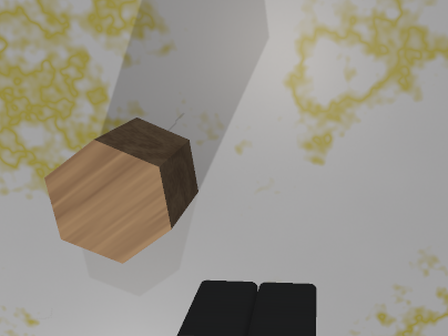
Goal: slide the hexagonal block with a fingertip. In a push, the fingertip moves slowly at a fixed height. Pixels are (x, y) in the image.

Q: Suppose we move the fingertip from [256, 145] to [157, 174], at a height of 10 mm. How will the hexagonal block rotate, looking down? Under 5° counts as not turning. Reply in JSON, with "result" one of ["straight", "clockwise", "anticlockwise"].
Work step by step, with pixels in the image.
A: In the image, it goes mostly left.
The center of mass is at [130, 185]. Projected to the push's height, it's at [138, 178].
The push's line passes through the center of mass.
Pushing left, through the center of mass, slides it with almost no turn.
Answer: {"result": "straight"}
